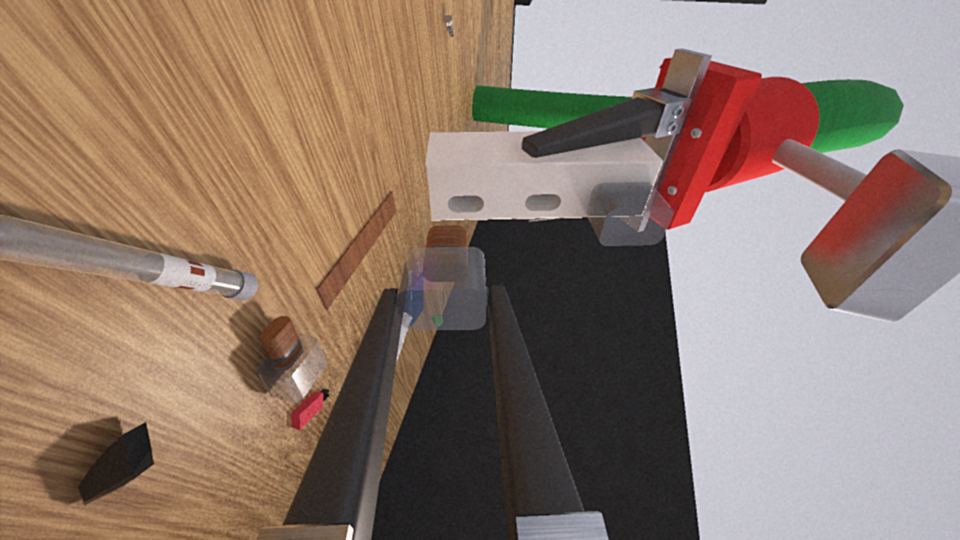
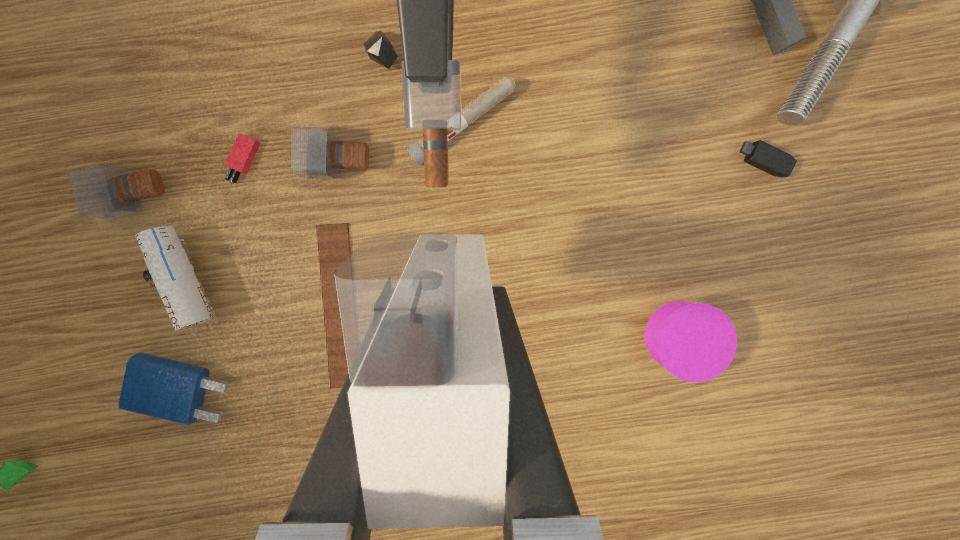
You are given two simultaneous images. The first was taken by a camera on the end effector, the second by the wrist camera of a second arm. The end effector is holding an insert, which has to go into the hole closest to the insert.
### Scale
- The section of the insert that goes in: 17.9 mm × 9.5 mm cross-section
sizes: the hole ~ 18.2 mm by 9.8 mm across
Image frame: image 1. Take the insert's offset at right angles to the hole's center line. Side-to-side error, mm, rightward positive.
-8 mm
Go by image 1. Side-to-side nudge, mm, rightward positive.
8 mm
